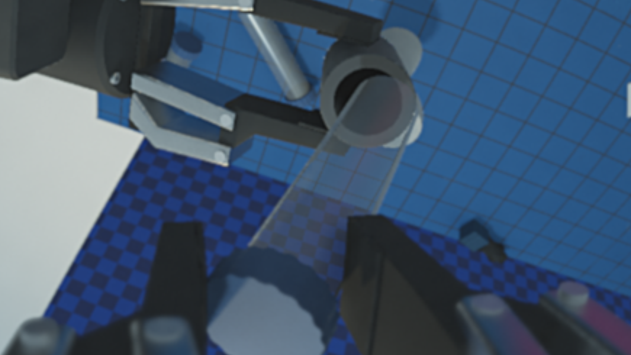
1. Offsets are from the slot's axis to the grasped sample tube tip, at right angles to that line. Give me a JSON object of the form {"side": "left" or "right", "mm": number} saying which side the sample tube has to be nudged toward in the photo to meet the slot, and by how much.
{"side": "left", "mm": 5.4}
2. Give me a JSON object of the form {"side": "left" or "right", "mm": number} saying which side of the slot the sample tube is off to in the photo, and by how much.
{"side": "right", "mm": 5.4}
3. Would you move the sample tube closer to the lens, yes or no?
No
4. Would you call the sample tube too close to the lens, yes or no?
Yes
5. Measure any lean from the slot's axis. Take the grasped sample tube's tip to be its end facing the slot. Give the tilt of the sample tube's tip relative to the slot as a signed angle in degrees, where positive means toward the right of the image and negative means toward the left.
+19.4°
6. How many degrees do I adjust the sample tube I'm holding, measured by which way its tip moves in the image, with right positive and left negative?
-19.4°
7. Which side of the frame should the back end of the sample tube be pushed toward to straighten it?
Right
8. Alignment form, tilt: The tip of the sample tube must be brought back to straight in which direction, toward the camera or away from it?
The tip must be brought back 4.9° away from the camera.
